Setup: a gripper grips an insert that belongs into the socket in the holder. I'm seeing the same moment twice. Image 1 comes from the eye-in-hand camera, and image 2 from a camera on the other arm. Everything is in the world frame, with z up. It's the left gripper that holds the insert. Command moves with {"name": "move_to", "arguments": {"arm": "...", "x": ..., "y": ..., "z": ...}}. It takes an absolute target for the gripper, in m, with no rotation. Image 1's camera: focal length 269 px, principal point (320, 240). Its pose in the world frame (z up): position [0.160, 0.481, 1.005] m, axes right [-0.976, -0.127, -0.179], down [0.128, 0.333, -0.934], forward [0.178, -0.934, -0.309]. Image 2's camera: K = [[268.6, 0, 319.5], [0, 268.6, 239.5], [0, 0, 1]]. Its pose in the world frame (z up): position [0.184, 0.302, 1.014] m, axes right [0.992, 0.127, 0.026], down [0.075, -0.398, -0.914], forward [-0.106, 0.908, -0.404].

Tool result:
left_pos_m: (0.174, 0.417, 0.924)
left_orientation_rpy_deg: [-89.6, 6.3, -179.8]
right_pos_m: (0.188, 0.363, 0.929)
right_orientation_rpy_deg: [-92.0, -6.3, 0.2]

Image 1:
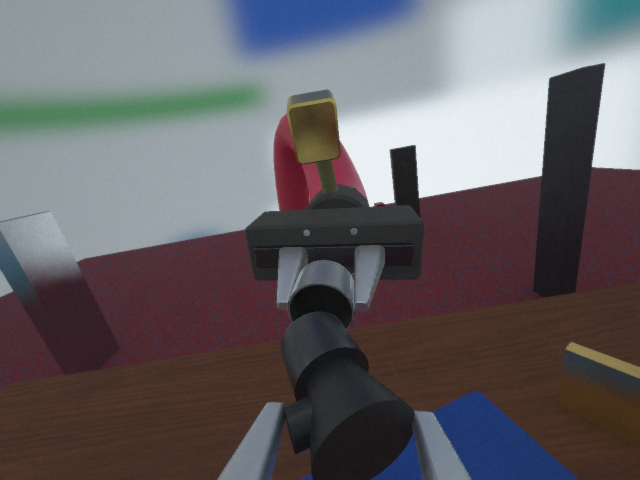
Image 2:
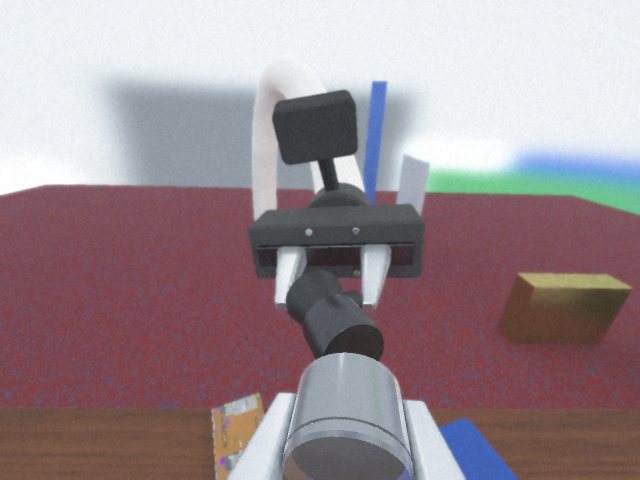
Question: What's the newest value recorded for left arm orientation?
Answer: [-89.6, 6.3, -179.8]
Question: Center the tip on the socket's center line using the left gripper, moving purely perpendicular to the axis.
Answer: {"name": "move_to", "arguments": {"arm": "left", "x": 0.172, "y": 0.417, "z": 0.925}}
